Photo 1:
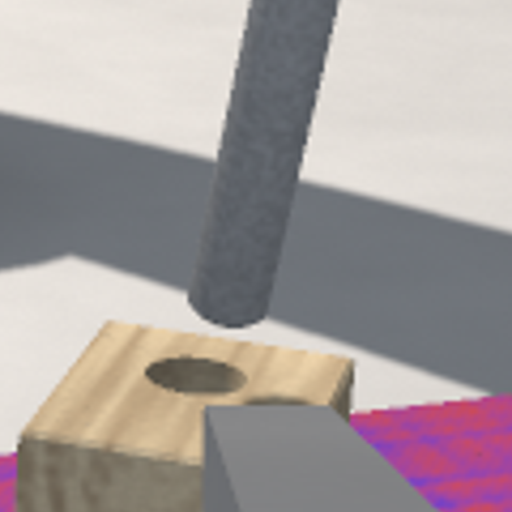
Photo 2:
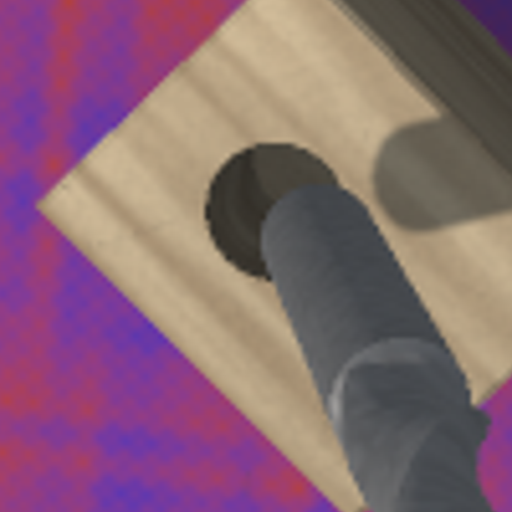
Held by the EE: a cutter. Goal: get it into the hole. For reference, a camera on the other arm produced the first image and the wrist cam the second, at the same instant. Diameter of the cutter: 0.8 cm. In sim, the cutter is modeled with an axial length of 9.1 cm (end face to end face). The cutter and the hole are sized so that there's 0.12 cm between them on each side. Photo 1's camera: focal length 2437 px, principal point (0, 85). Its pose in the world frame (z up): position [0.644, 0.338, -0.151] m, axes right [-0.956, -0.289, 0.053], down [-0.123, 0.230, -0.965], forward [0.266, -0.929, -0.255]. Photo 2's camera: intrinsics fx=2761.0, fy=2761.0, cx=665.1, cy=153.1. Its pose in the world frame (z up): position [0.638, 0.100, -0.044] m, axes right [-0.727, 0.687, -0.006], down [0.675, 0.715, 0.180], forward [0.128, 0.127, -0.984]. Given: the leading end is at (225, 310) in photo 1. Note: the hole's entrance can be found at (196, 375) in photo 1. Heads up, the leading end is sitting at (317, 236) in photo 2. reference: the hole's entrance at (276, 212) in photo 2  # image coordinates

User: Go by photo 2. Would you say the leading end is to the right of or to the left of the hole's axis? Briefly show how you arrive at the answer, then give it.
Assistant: Leading end at (317, 236), hole at (276, 212)
Gap along the axis ≈ 8.5 mm
Pushed straight in, it lands at (332, 212)
Its miss has a component of 55.8 px to the right
Scale that way ≈ 13.7 px/mm
Offset = 55.8 / 13.7 = 4.1 mm
=> right
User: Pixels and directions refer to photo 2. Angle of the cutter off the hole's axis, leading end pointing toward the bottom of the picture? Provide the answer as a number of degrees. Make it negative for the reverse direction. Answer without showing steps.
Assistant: -2
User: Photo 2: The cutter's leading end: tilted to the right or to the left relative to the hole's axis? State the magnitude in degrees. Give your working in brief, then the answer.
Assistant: Leading end at (317, 236)
50 mm back along its center line: (428, 462)
If it were straight, that would be at (192, 438)
The difference has a component of 231.6 px to the right
At about 19.06 px/mm, that's 231.6 / 19.06 = 12.2 mm
Its rear end leans asin(12.2 / 50) = 14° that way, so its leading end points to the left
=> left, 14°
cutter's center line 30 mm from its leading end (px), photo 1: (285, 43)
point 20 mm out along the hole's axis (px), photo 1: (211, 187)
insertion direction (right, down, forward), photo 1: [-0.05, 0.97, 0.26]
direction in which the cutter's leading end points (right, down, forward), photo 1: [-0.14, 0.87, 0.47]
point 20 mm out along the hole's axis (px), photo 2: (232, 273)
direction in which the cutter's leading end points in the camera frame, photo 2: [-0.24, -0.21, 0.95]
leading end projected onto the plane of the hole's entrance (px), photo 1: (219, 390)
